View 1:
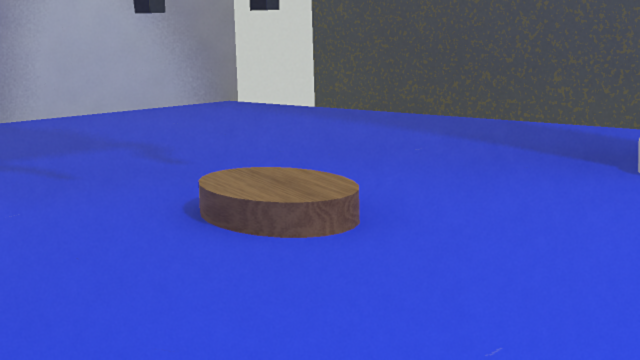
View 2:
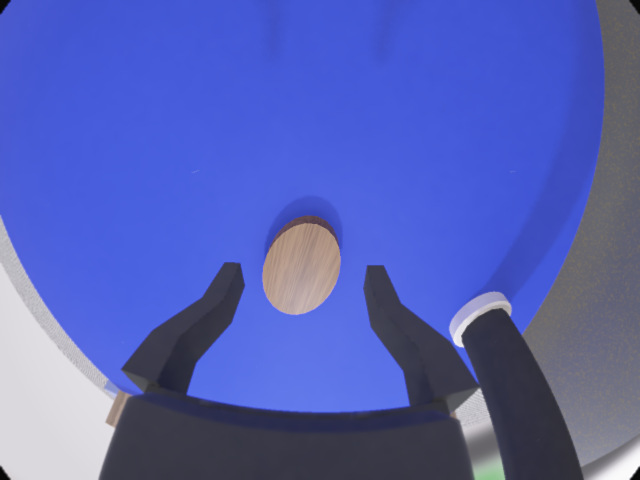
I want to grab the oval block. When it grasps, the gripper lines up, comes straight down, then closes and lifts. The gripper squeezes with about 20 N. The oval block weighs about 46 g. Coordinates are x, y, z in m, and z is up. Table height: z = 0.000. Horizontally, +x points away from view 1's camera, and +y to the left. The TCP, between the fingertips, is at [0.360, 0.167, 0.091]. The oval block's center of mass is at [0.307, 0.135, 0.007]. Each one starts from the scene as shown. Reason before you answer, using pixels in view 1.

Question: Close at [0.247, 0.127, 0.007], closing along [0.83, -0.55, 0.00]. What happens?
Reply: Open fingertips: [245, 241] and [331, 213]
Their height above the table: 0.007 m
Way in: a finger hits the oval block at [316, 193].
Answer: A finger hits the oval block on the way in.

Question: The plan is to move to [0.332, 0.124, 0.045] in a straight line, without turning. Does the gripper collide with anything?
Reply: Path of the gripper's tip: [209, 11] to [299, 108]
Height above the table: 0.091 m to 0.045 m
Nothing is in the way.
Answer: No.
